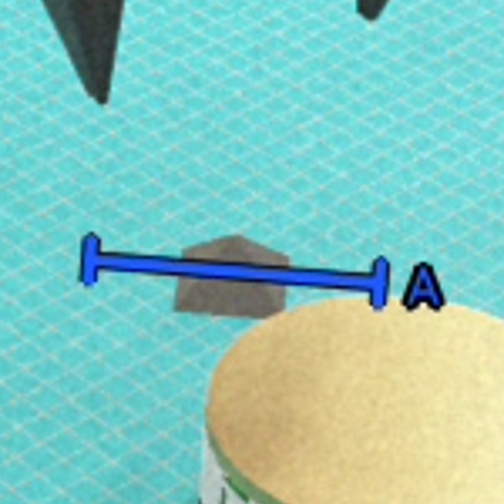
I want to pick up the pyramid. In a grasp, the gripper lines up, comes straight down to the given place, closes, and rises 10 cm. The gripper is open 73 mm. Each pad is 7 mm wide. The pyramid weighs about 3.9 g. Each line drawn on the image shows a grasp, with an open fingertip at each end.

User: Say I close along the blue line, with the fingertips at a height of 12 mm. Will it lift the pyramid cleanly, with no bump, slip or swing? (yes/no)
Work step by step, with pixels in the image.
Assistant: Open fingertips: (89, 259) and (379, 283)
Way in: clear.
Between the pads: nothing. They close 5 mm to the side of it.
Answer: no
